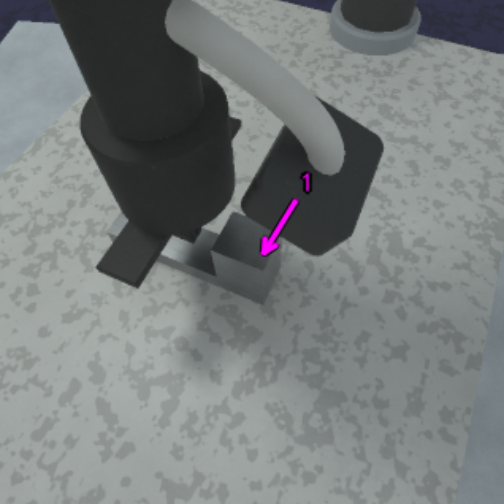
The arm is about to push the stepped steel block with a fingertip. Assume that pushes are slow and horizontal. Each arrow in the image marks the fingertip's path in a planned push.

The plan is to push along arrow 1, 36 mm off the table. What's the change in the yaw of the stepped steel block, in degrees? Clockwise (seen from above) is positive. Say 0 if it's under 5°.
19
